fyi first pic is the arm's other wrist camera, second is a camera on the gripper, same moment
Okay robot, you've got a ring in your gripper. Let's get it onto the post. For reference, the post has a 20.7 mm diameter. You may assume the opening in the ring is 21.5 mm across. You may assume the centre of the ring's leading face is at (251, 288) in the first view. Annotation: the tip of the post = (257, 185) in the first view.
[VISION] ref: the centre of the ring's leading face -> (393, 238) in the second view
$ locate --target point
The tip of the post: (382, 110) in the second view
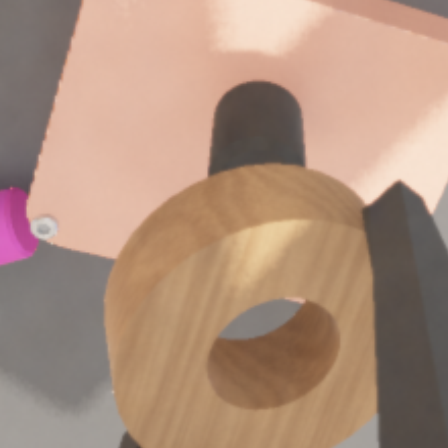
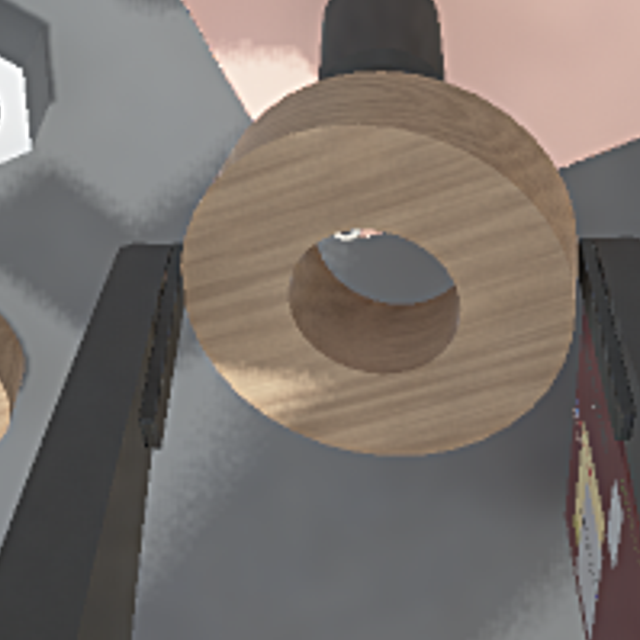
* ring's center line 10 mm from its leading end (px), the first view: (265, 326)
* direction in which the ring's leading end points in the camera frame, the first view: [-0.32, -0.36, 0.88]
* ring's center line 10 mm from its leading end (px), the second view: (381, 276)
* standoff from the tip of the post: 31 mm
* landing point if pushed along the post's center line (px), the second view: (389, 112)
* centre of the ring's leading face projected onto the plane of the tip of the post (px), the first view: (253, 188)
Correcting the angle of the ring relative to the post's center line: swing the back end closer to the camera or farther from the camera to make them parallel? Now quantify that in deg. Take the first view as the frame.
1° farther
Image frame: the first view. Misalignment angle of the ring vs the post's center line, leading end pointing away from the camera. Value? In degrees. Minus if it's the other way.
+1
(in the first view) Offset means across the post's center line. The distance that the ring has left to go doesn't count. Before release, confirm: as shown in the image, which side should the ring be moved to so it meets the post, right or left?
Right
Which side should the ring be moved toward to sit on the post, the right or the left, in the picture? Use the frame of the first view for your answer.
right
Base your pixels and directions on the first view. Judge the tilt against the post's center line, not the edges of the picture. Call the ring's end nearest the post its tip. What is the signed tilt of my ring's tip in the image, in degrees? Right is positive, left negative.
-14°
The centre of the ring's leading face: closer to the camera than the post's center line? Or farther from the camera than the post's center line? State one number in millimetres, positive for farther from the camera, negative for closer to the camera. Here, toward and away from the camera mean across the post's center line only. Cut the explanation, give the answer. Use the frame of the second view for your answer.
0
